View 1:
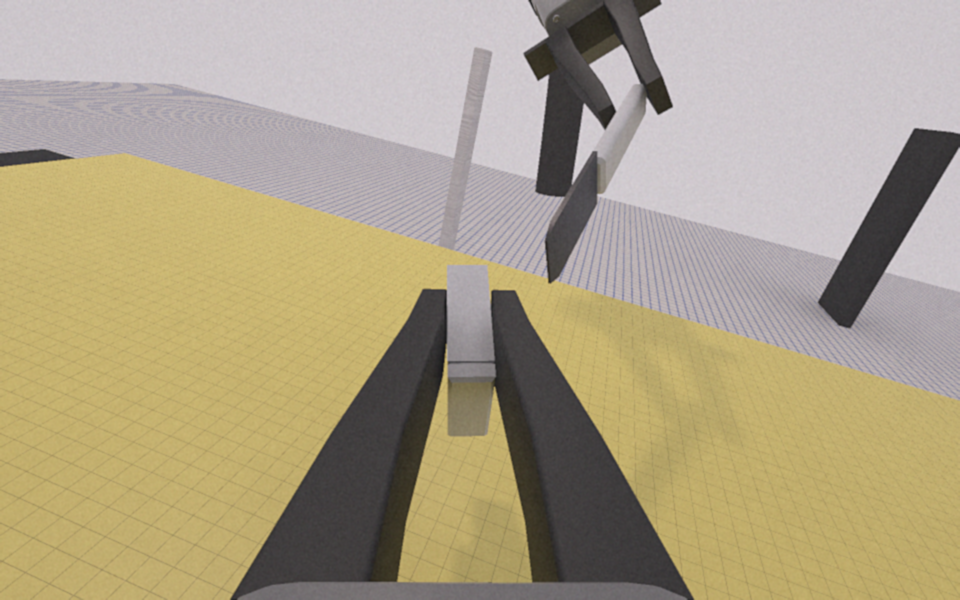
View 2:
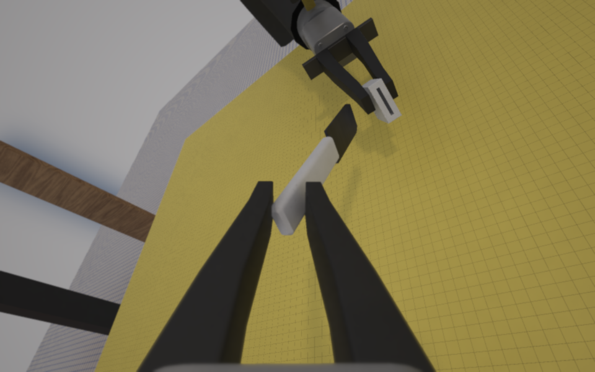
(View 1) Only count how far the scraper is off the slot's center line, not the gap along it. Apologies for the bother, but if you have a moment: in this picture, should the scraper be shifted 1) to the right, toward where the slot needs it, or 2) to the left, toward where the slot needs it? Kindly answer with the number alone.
2

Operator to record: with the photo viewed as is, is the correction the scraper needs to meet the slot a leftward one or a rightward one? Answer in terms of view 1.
Leftward

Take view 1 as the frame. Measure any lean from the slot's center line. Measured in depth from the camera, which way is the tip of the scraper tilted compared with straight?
Toward the camera

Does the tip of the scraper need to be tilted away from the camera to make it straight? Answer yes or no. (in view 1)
yes

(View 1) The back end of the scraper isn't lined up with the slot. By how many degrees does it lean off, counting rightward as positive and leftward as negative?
+27.3°

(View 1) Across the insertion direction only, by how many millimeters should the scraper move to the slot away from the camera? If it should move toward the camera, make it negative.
+2.2 mm

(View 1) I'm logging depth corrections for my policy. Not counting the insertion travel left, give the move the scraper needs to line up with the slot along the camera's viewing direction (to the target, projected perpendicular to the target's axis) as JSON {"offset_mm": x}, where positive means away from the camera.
{"offset_mm": 2.2}

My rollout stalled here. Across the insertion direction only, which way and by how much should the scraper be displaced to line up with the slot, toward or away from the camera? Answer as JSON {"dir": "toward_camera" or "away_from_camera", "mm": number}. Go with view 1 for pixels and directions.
{"dir": "away_from_camera", "mm": 2.2}
